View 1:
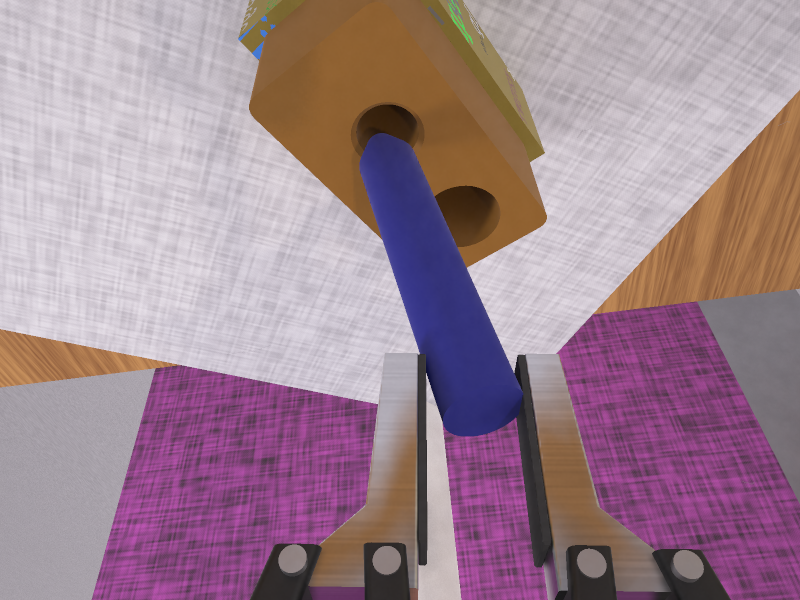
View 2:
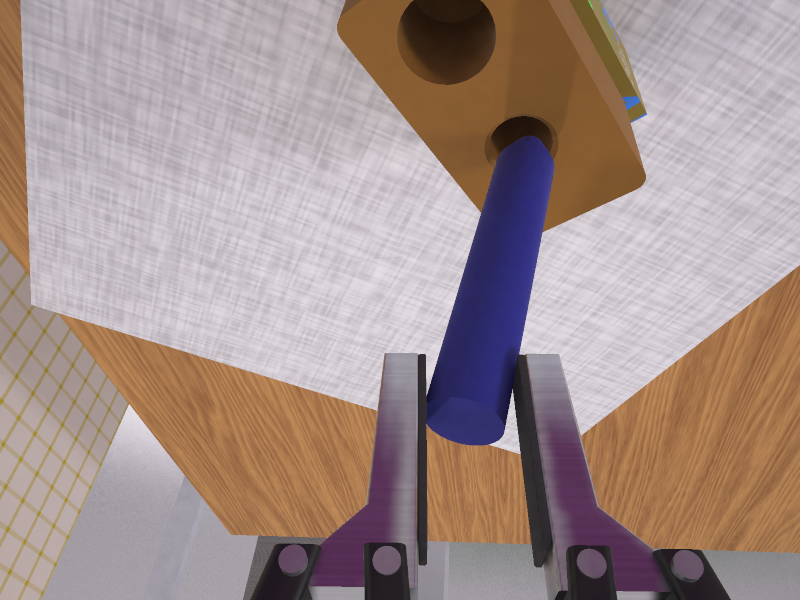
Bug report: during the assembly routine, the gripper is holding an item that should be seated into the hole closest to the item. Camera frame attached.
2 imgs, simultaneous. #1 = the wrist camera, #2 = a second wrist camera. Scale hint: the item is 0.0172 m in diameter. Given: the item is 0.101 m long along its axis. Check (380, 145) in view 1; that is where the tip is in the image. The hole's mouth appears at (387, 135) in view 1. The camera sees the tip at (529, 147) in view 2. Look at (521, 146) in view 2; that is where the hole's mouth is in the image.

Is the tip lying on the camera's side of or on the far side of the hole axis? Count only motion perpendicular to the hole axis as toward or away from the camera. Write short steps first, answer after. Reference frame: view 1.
View 1: tip at (380, 145), hole at (387, 135)
View 2: tip at (529, 147), hole at (521, 146)
Let g be the gap along the axis, d the offset away from view 1's camera, and s the offset to the right in view 1
s ≈ -2.3 mm
In view 1 it looks 2.7 mm out along the axis: 0.53 g + 0.85 d + 0.01 s = 2.7
In view 2 it looks 0.6 mm out along the axis: 0.55 g - 0.82 d - 0.14 s = 0.6
Solving: g = 2.7 mm, d = 1.5 mm
Final answer: far side
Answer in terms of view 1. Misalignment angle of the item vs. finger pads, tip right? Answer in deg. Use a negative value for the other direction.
-14
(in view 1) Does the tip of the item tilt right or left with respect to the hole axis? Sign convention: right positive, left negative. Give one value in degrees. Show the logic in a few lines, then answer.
Tip at (380, 145)
50 mm back along its center line: (421, 249)
If it were straight, that would be at (385, 254)
The difference has a component of 35.8 px right
At about 3.93 px/mm, that's 35.8 / 3.93 = 9.1 mm
Its back end leans asin(9.1 / 50) = 10° that way, so its tip points left
Final answer: -10
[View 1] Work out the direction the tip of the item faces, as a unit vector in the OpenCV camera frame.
[-0.23, -0.70, 0.68]
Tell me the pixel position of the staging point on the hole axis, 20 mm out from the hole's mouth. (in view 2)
(523, 185)
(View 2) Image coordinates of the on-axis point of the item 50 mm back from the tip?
(503, 256)
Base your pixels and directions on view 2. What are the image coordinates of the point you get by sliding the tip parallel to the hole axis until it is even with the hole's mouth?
(529, 142)
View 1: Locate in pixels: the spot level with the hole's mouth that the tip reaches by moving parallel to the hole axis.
(380, 140)
